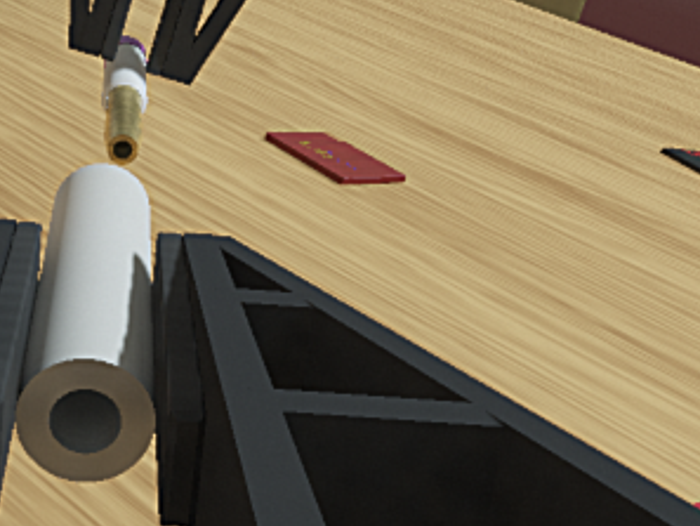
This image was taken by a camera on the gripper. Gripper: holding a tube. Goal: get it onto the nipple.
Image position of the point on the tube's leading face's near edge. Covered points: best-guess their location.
(103, 163)
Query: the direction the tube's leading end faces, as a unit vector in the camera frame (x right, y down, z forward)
[0.00, -0.38, 0.93]
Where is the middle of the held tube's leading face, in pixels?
(101, 209)
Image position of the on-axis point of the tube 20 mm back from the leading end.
(96, 278)
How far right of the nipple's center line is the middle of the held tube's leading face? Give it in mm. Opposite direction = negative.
-2.1
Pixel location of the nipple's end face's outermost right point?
(138, 150)
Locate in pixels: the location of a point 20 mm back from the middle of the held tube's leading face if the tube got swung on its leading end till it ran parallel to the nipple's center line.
(96, 278)
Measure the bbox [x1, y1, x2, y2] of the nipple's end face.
[107, 134, 138, 164]
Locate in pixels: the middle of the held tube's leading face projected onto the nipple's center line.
(120, 209)
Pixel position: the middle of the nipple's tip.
(122, 149)
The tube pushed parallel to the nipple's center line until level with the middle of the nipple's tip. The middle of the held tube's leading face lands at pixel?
(105, 149)
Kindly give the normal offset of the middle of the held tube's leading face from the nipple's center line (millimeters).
2.1
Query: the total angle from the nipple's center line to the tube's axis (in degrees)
0
